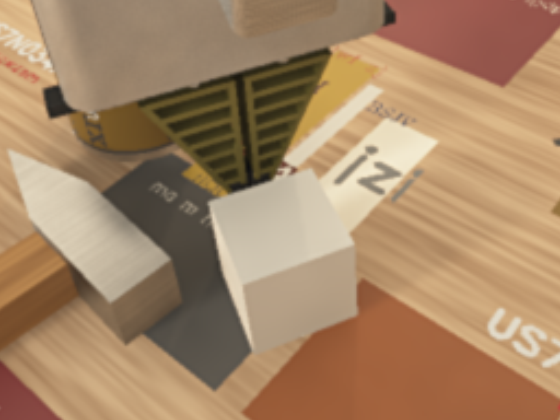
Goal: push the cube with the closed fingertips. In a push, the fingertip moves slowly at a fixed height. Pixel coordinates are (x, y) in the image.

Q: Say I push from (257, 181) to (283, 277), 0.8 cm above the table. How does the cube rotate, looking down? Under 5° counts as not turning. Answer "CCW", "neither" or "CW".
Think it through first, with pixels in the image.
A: In the image, it goes mostly down.
The center of mass is at (283, 258). Projected to the push's height, it's at (286, 280).
The push's line passes through the center of mass.
Pushing down, through the center of mass, slides it with almost no turn.
Answer: neither
